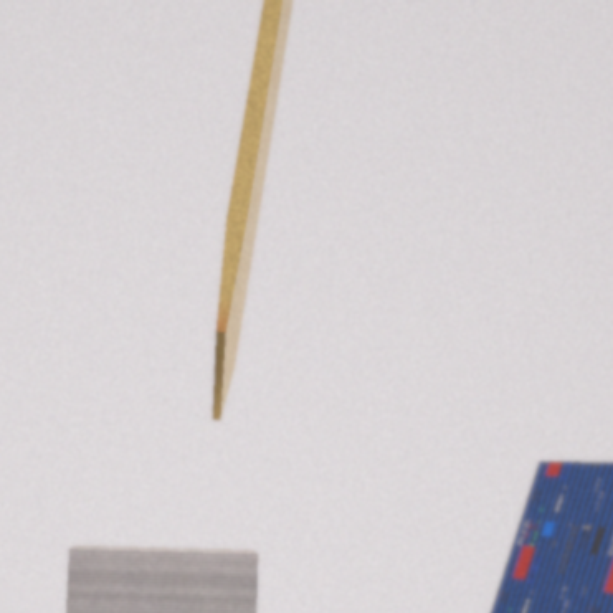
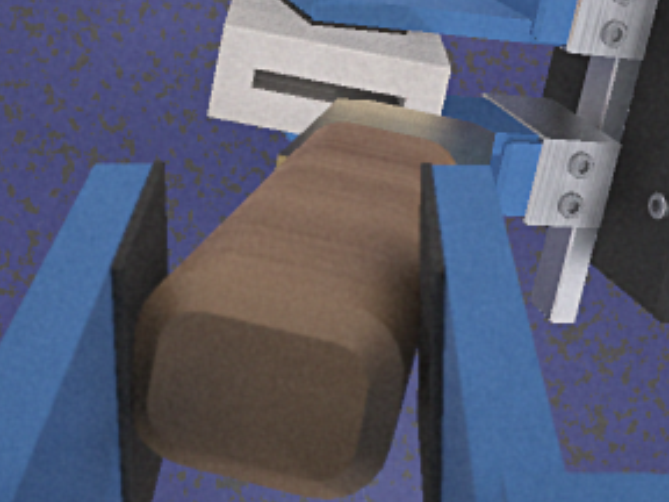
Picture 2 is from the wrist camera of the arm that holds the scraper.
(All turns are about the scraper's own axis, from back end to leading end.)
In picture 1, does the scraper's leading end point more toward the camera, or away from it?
Toward
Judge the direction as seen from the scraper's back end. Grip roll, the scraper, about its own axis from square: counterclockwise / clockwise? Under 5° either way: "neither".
Clockwise
